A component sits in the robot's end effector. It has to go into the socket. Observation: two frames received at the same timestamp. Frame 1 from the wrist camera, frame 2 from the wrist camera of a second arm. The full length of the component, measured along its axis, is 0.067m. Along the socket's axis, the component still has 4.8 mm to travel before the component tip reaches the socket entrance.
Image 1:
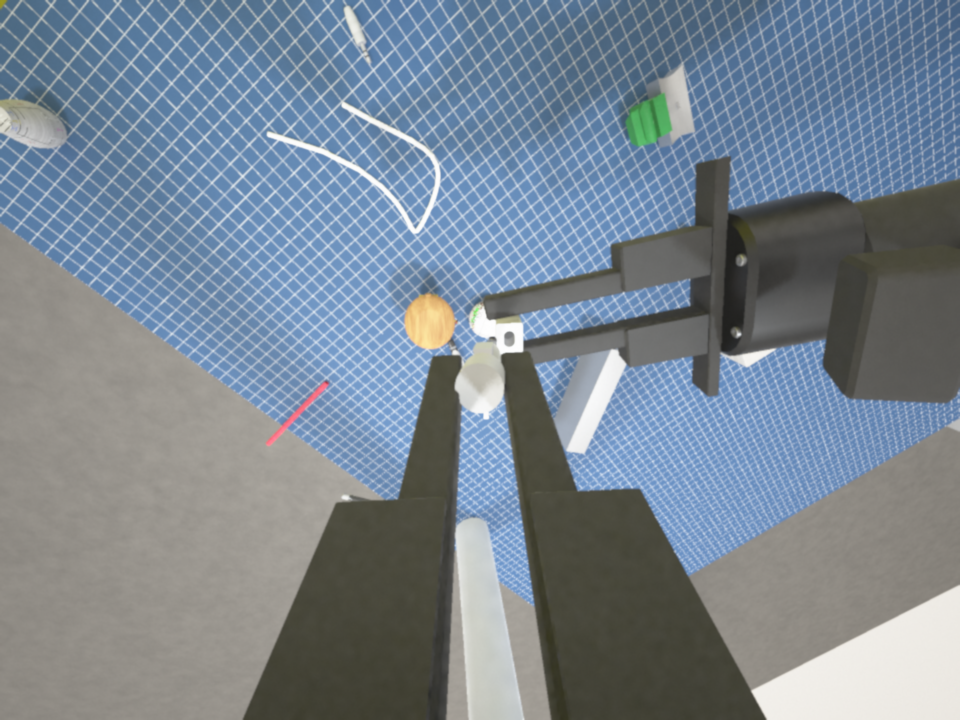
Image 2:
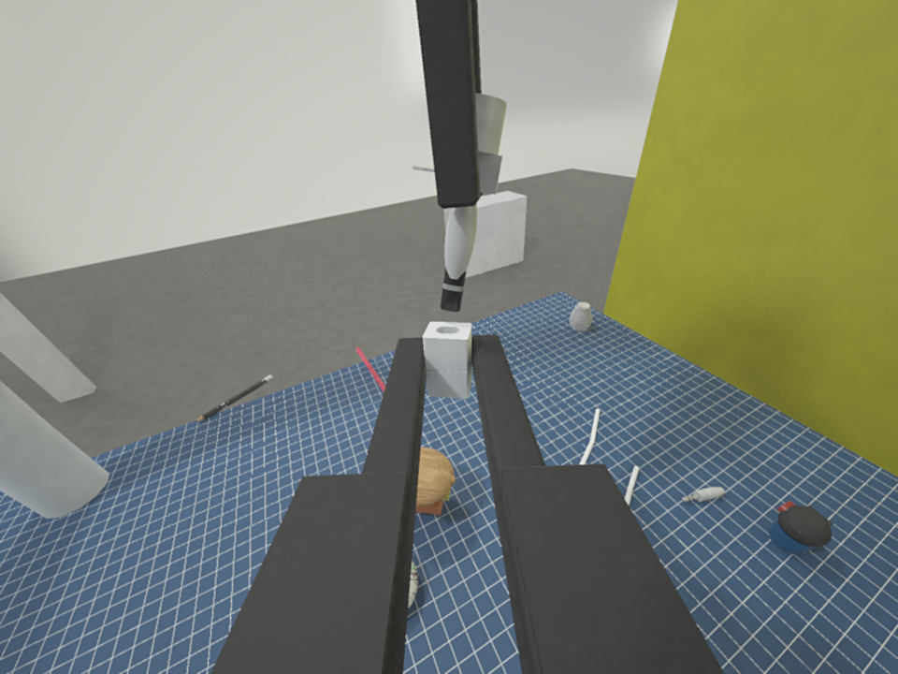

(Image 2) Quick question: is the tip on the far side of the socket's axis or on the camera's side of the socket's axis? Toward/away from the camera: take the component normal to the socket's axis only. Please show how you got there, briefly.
Image 2: tip at [450, 309], socket at [447, 330]
Image 1: tip at [492, 343], socket at [509, 339]
Let g be the gap along the axis, d the offset away from image 2's camera, and s the offset to the right in image 2
s ≈ 1.2 mm
In image 2 it looks 8.1 mm out along the axis: 0.9 g + 0.44 d = 8.1
In image 1 it looks -8.6 mm across the axis (right is positive): -1.0 d - 0.02 s = -8.6
Solving: g = 4.8 mm, d = 8.6 mm
Answer: far side
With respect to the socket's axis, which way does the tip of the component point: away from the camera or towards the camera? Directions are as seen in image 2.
towards
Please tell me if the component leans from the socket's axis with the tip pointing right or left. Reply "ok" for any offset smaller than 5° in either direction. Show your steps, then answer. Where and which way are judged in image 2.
Tip at [450, 309]
50 mm back along its center line: [470, 164]
If it were straight, that would be at [444, 163]
The difference has a component of 27.1 px right
At about 3.11 px/mm, that's 27.1 / 3.11 = 8.7 mm
Its tail end leans asin(8.7 / 50) = 10° that way, so its tip points left
Answer: left
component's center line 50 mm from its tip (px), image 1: [484, 372]
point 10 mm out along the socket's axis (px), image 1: [510, 346]
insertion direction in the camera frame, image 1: [0.01, -0.41, 0.91]
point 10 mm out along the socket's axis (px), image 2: [446, 305]
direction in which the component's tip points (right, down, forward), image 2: [-0.13, 0.90, 0.41]
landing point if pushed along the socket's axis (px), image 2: [450, 320]
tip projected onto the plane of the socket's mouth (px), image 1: [492, 340]
